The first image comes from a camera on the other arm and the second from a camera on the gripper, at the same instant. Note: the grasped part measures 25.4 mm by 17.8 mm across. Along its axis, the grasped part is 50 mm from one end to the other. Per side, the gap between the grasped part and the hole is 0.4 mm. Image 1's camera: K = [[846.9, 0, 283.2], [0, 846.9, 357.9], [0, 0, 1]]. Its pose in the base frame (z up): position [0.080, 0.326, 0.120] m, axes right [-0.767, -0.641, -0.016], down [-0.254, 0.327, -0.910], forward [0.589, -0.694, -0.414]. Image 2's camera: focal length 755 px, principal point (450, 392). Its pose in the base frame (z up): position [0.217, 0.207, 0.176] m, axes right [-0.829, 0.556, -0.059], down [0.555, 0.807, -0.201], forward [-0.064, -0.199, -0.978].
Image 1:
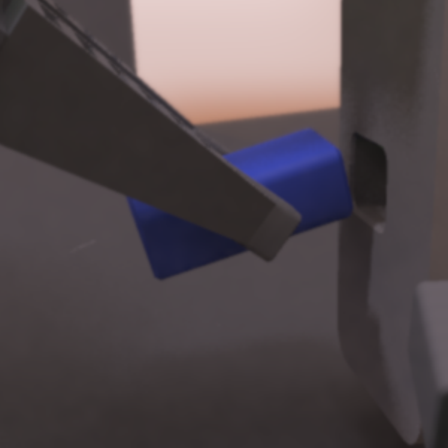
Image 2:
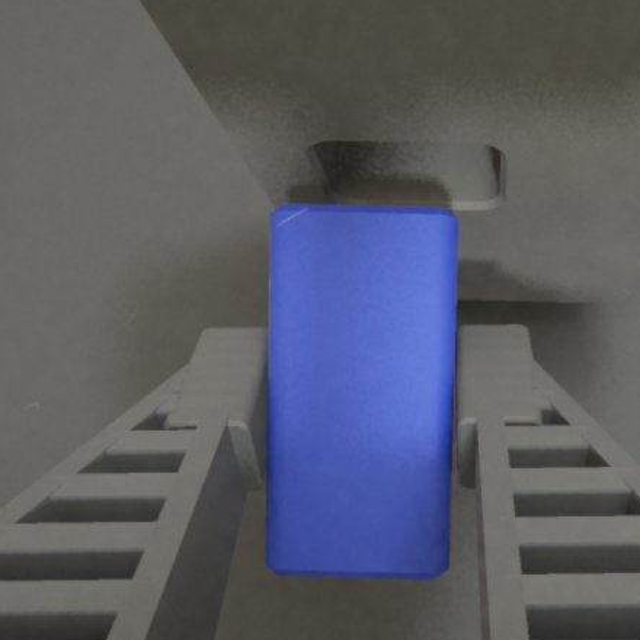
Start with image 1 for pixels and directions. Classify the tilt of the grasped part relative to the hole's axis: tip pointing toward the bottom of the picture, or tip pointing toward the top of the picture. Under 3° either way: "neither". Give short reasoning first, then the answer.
Tip at (333, 170)
30 mm back along its center line: (217, 208)
If it were straight, that would be at (212, 178)
The difference has a component of 30.4 px toward the bottom of the picture
At about 4.24 px/mm, that's 30.4 / 4.24 = 7.2 mm
Its tail end leans asin(7.2 / 30) = 14° that way, so its tip points toward the top of the picture
Final answer: up
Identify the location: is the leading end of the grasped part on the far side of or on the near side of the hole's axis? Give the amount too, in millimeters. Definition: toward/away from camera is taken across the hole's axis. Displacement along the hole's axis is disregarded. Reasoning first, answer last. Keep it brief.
Image 1: tip at (333, 170), hole at (367, 181)
Image 2: tip at (369, 216), hole at (410, 178)
Let g be the gap along the axis, d the offset away from image 1's camera, and s the offset downward in image 1
s ≈ -3.2 mm
In image 1 it looks 8.1 mm out along the axis: 0.95 g + 0.32 d = 8.1
In image 2 it looks -5.5 mm across the axis (right is positive): -0.93 d + 0.36 s = -5.5
Solving: g = 7.0 mm, d = 4.7 mm
Final answer: 4.7 mm to the far side
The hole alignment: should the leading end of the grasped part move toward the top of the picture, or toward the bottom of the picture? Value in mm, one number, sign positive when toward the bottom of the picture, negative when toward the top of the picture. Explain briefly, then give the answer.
Tip at (333, 170), hole at (367, 181)
Gap along the axis ≈ 7.0 mm
Pushed straight in, it lands at (360, 168)
Its miss has a component of 13.5 px toward the top of the picture
Scale that way ≈ 4.17 px/mm
Offset = 13.5 / 4.17 = 3.2 mm
Final answer: 3.2
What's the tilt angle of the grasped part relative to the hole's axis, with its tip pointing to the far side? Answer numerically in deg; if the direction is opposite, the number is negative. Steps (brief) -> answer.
If it were straight, the grasped part would be seen about 74° from end-on
It's seen about 77° from end-on
Its tail end leans 77 - 74 = 3° to the far side, so its tip points to the near side
Final answer: -3
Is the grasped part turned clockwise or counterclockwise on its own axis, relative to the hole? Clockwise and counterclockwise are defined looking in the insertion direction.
clockwise
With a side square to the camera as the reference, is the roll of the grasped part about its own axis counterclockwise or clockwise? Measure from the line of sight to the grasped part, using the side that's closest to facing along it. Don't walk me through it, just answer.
clockwise
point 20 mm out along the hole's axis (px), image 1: (287, 187)
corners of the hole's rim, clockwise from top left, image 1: (351, 133), (386, 152), (383, 232), (350, 205)
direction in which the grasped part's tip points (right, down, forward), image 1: [0.94, -0.33, 0.11]
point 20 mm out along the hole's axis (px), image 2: (402, 308)
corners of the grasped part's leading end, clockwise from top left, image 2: (276, 203), (449, 207), (450, 227), (300, 223)
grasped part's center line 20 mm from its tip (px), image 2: (366, 356)
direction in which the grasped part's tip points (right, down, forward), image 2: [0.03, -1.00, -0.04]
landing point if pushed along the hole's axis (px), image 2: (373, 170)
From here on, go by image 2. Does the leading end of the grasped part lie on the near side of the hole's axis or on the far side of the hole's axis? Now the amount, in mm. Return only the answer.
1.2 mm to the near side
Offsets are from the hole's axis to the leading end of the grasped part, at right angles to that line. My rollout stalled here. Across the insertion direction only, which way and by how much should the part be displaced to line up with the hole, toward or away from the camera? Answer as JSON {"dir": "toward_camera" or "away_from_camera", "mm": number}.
{"dir": "away_from_camera", "mm": 1.2}
